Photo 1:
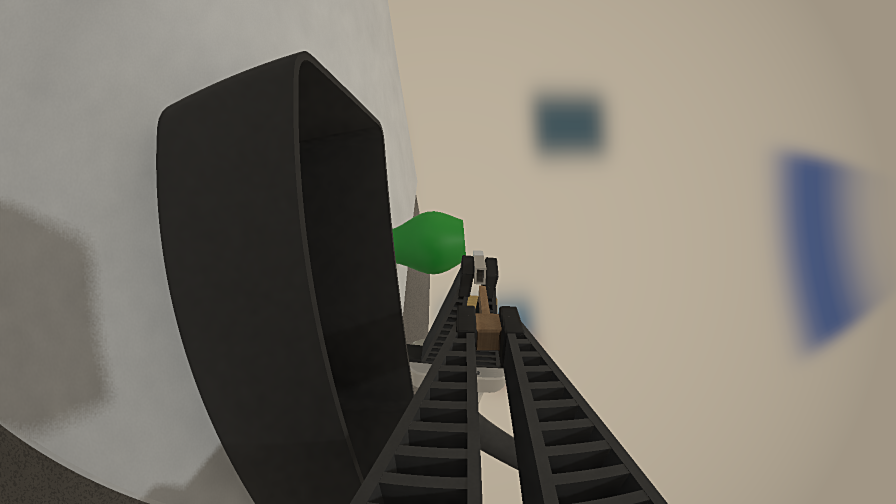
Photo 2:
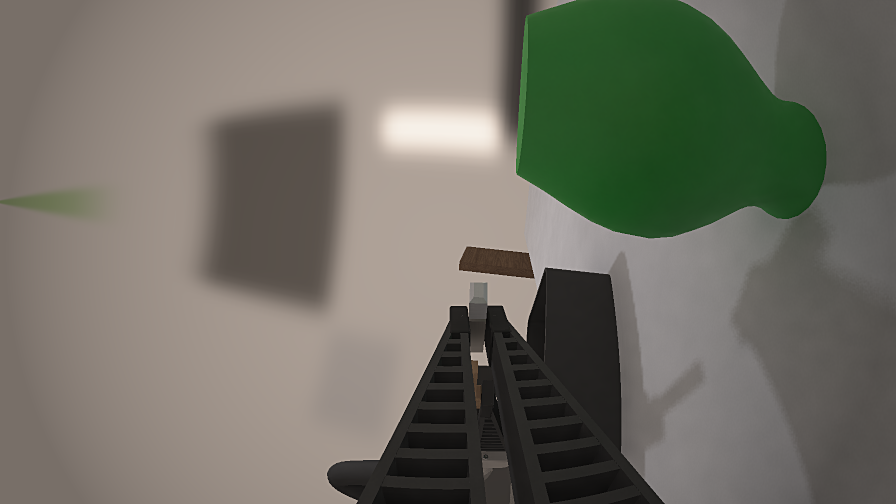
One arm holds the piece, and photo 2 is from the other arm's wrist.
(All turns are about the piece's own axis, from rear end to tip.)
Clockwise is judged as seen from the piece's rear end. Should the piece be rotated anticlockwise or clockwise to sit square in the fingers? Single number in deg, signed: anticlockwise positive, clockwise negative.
0
